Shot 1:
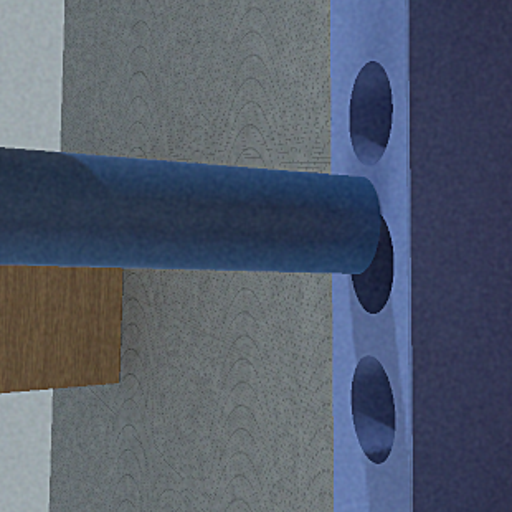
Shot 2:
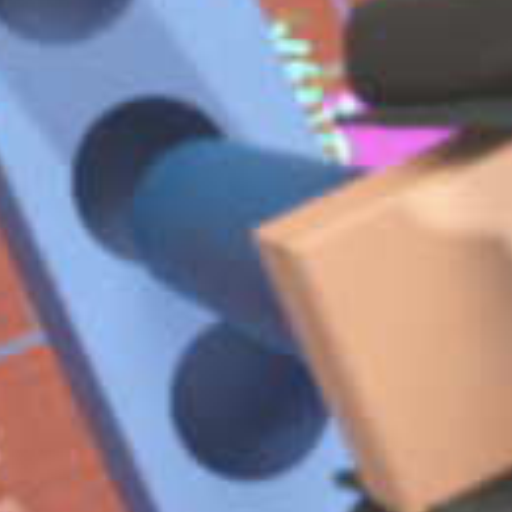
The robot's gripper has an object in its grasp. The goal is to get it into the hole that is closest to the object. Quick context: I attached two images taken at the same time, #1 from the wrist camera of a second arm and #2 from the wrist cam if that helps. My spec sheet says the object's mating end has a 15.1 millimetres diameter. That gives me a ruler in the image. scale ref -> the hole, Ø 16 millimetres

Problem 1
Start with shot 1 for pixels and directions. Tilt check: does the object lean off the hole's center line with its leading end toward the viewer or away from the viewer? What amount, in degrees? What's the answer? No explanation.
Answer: away, 2 degrees
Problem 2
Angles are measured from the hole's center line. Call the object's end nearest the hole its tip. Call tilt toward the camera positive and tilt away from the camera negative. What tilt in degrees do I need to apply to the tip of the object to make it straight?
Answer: +2°
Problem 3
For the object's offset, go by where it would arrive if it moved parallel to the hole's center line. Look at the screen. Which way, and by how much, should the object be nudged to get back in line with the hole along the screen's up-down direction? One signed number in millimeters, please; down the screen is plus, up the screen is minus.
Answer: +5.5 mm
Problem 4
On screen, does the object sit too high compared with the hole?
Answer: Yes
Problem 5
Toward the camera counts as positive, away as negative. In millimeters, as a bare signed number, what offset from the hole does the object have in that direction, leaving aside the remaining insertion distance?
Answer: -2.9
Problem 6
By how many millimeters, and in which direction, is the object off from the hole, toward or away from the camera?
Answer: 2.9 mm away from the camera
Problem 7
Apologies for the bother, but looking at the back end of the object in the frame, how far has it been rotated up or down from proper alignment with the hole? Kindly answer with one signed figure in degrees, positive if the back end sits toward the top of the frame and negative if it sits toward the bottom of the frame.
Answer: +3°
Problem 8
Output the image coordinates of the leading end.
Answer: x=358, y=225
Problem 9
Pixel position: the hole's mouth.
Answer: x=370, y=260
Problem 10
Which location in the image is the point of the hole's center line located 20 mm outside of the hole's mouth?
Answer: x=242, y=264
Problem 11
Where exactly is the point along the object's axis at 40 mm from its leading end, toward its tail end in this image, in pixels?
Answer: x=89, y=210
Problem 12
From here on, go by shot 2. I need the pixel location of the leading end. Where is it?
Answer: x=210, y=220
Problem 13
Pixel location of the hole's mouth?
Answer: x=155, y=180
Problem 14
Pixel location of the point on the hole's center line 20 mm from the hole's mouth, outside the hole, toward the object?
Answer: x=207, y=180
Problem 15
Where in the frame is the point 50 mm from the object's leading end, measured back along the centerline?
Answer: x=384, y=281
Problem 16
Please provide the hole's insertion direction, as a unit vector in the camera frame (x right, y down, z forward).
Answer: [-0.23, -0.01, 0.97]
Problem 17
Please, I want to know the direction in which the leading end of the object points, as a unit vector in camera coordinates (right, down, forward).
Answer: [-0.23, -0.07, 0.97]
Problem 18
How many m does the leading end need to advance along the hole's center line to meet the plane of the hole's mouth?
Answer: 0.0007 m
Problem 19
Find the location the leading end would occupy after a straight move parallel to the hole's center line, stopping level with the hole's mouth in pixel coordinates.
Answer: x=208, y=219
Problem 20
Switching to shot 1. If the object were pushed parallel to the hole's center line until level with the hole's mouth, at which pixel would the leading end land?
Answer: x=362, y=225
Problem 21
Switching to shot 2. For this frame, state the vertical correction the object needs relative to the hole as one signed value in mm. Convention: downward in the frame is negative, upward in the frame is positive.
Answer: +3.6 mm
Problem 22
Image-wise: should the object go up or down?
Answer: Up
